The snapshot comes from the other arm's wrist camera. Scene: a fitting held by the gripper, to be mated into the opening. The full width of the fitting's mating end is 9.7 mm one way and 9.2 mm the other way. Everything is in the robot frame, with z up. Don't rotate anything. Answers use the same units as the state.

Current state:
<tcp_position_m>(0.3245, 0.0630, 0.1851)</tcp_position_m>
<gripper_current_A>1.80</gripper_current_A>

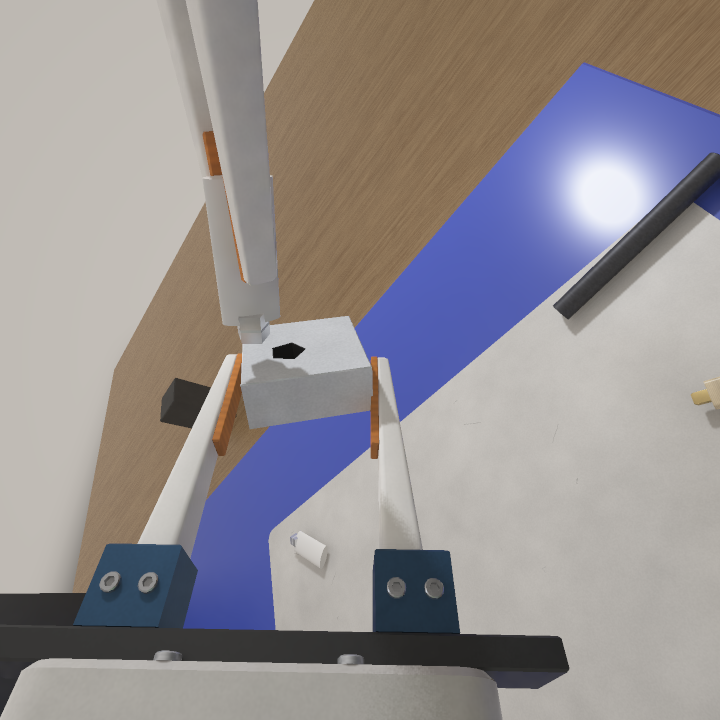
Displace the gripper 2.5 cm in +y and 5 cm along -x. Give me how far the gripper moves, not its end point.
(-0.0500, 0.0250, 0.0000)
